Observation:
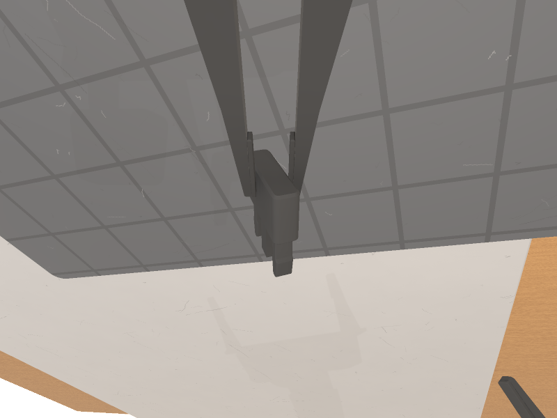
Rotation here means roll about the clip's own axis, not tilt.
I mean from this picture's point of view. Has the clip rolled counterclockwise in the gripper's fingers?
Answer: yes
